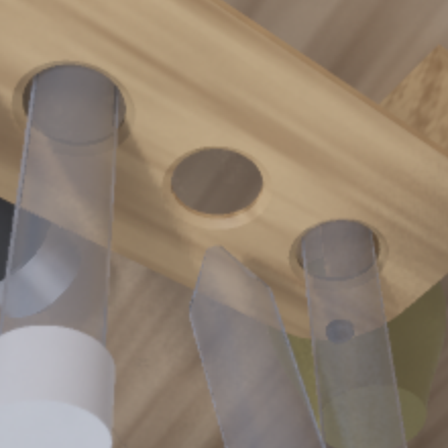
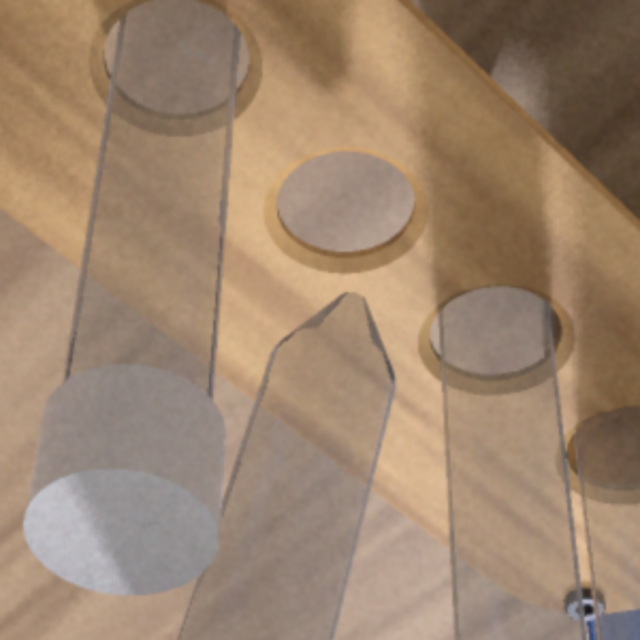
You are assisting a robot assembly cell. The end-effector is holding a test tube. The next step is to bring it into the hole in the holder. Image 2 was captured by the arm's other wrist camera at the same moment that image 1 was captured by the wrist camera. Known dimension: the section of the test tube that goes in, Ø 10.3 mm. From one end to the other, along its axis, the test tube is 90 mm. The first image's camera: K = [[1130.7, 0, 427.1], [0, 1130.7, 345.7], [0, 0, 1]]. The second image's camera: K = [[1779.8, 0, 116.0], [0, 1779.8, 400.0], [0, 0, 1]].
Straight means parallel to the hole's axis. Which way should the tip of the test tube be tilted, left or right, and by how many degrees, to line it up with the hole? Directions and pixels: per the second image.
Left, 10 degrees
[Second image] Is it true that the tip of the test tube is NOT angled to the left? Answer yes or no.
yes
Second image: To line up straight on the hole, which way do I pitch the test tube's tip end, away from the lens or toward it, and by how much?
Toward the lens, 3°
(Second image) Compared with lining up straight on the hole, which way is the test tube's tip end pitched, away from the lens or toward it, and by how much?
Away from the lens, 3°
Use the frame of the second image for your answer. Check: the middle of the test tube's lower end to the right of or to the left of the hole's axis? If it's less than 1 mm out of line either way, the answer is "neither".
neither
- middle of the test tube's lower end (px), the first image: (215, 252)
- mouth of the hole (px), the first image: (217, 189)
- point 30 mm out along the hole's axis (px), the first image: (223, 360)
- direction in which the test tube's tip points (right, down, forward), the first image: [-0.32, -0.74, 0.59]
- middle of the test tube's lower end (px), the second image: (352, 303)
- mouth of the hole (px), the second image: (345, 212)
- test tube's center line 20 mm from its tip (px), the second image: (304, 470)
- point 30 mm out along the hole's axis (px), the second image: (344, 466)
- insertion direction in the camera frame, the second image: [0.09, -0.72, 0.69]
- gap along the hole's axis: 11.9 mm
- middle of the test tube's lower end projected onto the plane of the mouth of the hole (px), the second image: (352, 211)
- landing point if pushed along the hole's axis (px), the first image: (213, 190)
